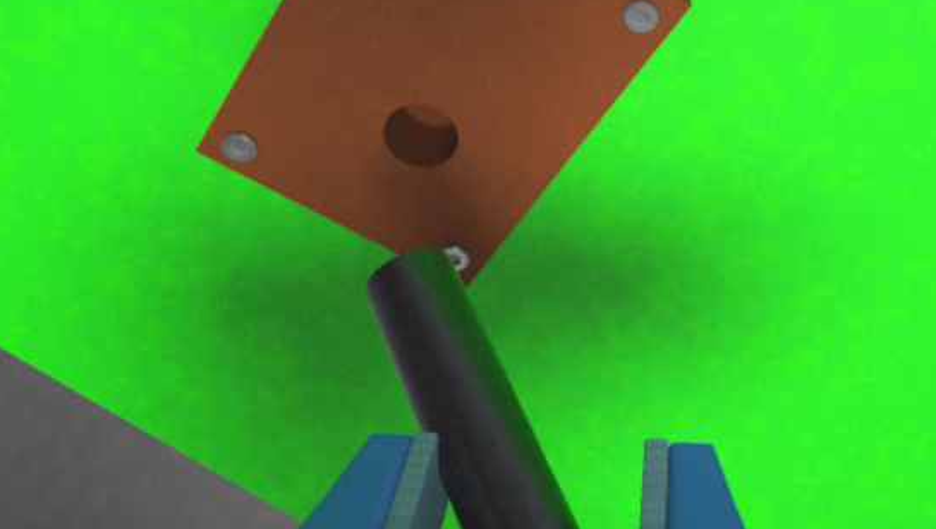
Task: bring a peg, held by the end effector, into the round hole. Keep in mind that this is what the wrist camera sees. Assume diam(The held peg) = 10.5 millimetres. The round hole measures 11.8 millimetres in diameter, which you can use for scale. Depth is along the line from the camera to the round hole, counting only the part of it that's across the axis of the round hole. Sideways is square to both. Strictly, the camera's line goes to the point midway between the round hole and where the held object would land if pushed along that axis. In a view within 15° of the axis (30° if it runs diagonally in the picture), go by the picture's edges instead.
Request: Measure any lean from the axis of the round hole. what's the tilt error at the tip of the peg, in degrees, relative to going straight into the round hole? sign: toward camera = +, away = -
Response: +8.5°
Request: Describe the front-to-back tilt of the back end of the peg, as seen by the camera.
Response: Leaning away from the camera
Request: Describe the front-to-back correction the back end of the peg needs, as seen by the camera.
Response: Leaning toward the camera
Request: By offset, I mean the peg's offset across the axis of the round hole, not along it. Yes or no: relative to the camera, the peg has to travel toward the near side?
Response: No
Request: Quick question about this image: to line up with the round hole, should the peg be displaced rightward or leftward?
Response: It should be displaced leftward.
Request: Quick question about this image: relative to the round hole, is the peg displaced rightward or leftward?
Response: It's displaced rightward.
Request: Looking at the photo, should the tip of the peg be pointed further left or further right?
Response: It should be pointed further right.
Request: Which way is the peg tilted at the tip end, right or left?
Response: Left
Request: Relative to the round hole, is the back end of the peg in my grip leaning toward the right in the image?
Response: Yes
